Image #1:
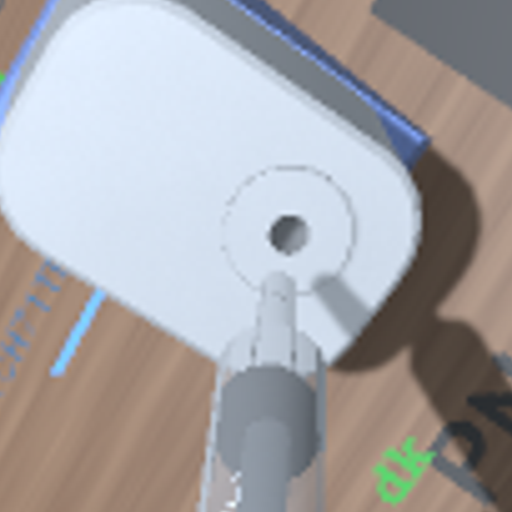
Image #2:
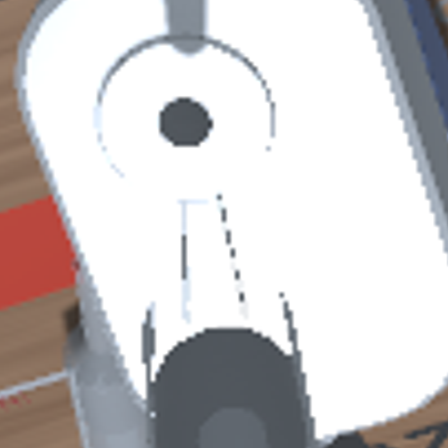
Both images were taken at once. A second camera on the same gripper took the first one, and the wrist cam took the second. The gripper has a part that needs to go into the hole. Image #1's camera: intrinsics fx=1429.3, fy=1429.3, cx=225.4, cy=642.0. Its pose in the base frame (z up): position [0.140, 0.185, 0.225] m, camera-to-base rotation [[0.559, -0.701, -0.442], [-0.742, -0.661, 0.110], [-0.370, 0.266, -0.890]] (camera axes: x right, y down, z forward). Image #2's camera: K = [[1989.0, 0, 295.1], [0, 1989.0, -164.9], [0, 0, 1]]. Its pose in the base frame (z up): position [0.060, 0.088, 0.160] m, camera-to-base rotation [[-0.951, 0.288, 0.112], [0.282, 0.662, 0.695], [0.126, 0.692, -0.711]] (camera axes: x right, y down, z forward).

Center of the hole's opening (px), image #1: (289, 234)
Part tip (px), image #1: (278, 285)
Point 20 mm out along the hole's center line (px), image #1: (303, 289)
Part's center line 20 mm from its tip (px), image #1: (272, 363)
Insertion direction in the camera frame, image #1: [-0.05, -0.56, 0.83]
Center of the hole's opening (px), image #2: (184, 123)
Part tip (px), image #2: (201, 203)
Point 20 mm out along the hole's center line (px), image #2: (165, 219)
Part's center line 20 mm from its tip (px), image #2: (216, 319)
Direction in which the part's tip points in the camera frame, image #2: [-0.10, -0.27, 0.96]
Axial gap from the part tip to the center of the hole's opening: 15 mm
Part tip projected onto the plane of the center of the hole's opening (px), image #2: (214, 130)
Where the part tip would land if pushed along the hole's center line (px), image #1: (269, 243)
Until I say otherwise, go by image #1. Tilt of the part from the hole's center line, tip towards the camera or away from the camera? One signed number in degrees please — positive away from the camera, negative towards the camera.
-3
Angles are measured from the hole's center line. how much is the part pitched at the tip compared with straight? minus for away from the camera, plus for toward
+3°
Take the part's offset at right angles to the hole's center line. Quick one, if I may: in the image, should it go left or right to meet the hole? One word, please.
right
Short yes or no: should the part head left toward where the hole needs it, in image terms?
No
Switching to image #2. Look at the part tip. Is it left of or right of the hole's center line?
Right
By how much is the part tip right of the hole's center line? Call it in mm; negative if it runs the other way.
3
